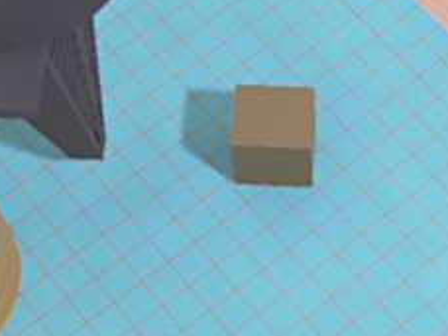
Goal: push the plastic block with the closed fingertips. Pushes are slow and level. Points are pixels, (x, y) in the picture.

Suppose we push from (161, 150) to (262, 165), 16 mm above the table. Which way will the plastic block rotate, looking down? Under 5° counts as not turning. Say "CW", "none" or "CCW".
CCW
